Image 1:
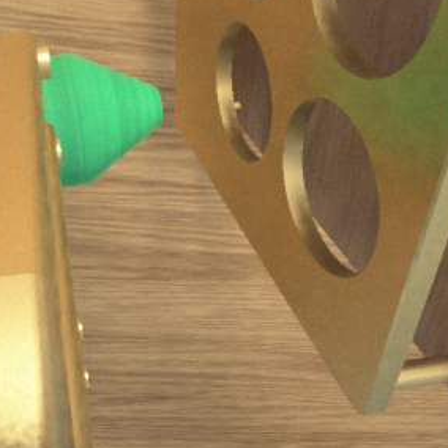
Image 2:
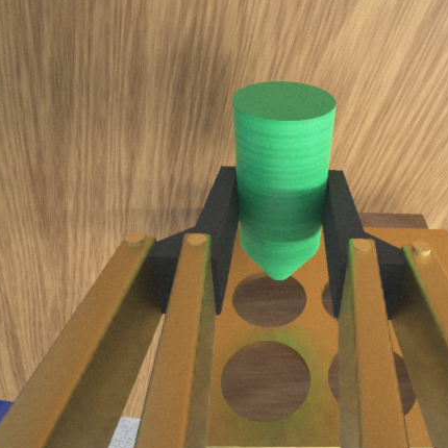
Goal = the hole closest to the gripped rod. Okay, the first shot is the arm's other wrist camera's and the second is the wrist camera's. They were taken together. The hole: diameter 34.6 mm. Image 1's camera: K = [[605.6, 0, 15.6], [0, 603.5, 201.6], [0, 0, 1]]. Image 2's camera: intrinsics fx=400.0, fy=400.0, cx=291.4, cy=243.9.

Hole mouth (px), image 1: (241, 93)
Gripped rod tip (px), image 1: (157, 105)
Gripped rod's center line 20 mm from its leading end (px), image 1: (72, 120)
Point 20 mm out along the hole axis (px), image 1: (160, 107)
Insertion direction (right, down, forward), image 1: [0.99, -0.16, -0.02]
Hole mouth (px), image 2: (269, 297)
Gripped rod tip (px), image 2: (278, 272)
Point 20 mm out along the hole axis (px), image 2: (269, 266)
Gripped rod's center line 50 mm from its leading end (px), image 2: (282, 166)
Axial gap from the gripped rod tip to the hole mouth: 22.4 mm
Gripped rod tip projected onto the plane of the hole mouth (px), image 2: (277, 307)
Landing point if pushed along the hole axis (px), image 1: (252, 89)
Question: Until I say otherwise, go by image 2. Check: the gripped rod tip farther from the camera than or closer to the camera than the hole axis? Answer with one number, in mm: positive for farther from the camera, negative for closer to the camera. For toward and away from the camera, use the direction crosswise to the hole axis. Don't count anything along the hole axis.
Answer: -6.1
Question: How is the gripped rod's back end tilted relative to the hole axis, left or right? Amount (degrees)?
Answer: 0.0 deg
